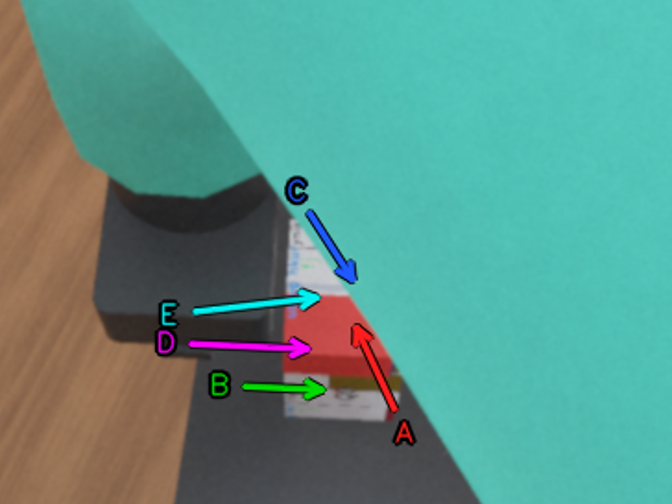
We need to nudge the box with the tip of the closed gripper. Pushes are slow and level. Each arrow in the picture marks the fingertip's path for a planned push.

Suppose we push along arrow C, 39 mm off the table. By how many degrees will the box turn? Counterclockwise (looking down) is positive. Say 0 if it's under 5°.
-9
